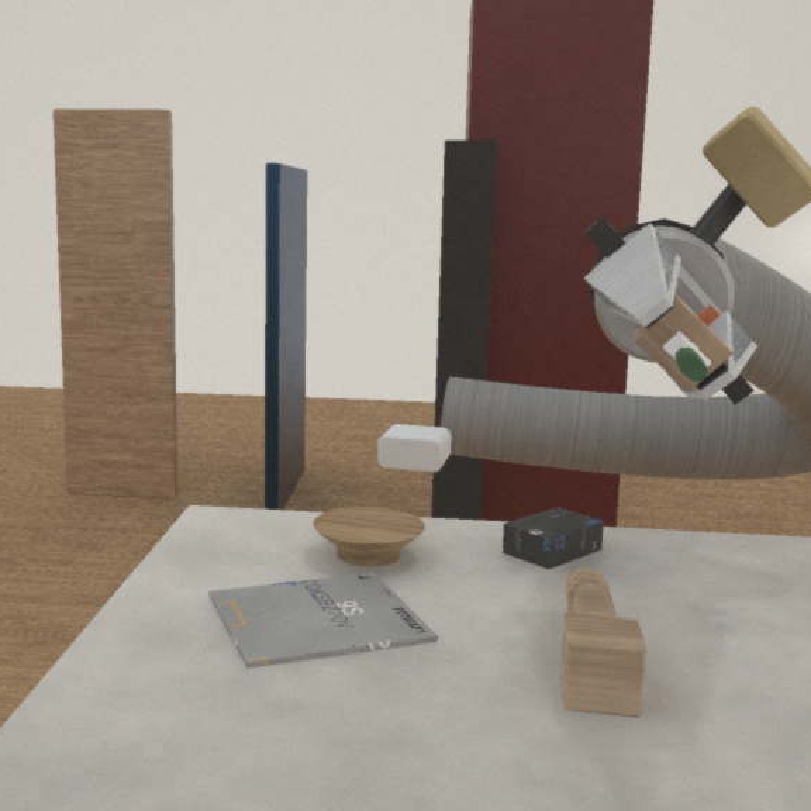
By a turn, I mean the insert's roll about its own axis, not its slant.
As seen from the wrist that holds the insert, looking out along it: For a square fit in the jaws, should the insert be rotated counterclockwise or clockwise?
Counterclockwise

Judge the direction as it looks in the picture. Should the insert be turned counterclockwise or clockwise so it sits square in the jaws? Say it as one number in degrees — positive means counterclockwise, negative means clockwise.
-5
